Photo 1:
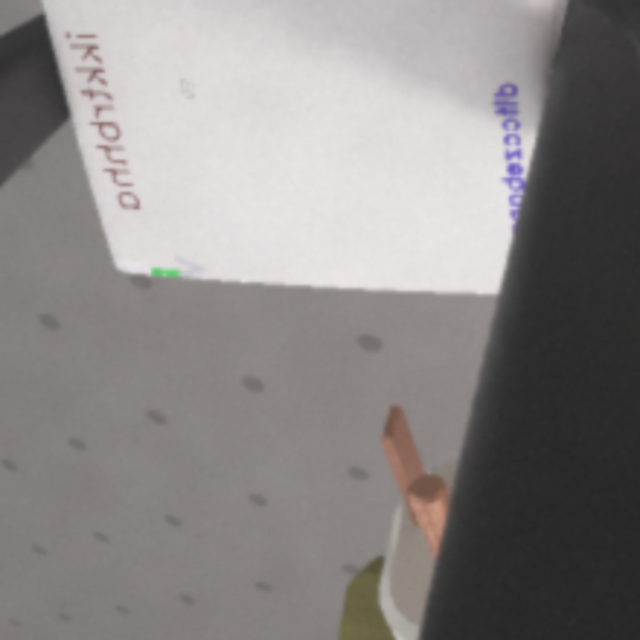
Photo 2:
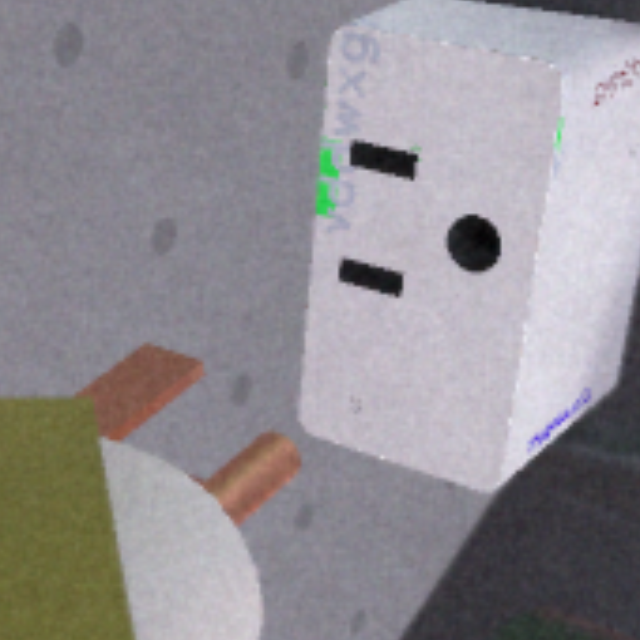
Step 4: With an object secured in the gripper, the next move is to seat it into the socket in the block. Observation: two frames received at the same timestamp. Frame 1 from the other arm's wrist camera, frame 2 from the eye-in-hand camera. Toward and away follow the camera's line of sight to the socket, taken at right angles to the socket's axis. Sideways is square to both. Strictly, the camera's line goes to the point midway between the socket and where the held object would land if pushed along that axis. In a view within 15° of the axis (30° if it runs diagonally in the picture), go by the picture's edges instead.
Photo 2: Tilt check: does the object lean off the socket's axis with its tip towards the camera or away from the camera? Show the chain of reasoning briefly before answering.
If it were straight, the object would be seen about 41° from end-on
It's seen about 45° from end-on
Its back end leans 45 - 41 = 4° away from the camera, so its tip points towards the camera
Answer: Towards
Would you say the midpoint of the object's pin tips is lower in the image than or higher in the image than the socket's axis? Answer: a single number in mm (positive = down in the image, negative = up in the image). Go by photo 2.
+6.3
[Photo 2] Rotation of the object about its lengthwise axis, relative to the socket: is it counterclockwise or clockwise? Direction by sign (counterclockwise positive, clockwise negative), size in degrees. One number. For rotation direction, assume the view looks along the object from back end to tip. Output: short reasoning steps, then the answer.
Across its tip, its midline runs from (151, 408) to (303, 460)
Matched to the socket, that would run from (151, 408) to (303, 460)
So it's rolled about 0°
Answer: 0
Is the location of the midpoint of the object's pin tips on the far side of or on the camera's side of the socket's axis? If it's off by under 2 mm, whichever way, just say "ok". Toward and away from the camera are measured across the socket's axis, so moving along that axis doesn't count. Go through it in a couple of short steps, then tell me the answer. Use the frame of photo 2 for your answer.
Photo 2: tip at (225, 433), socket at (421, 230)
Photo 1: tip at (432, 450), socket at (316, 207)
Let g be the gap along the axis, d the offset away from photo 2's camera, and s the offset downward in photo 2
s ≈ 6.3 mm
In photo 2 it looks 23.6 mm out along the axis: 0.53 g + 0.84 d - 0.03 s = 23.6
In photo 1 it looks 31.7 mm out along the axis: 0.82 g - 0.25 d + 0.51 s = 31.7
Solving: g = 36.4 mm, d = 5.4 mm
Answer: Far side
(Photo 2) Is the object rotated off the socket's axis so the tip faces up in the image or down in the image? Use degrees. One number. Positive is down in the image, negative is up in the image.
-4
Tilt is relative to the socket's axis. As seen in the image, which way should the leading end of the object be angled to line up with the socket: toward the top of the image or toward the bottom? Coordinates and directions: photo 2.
bottom
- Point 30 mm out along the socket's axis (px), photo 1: (359, 408)
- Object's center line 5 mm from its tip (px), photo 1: (442, 476)
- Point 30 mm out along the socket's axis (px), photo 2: (263, 326)
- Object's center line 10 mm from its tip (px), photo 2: (161, 486)
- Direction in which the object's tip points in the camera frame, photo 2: [0.61, -0.51, 0.60]
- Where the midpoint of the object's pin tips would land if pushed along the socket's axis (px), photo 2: (416, 306)
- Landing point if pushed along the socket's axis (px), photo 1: (391, 212)
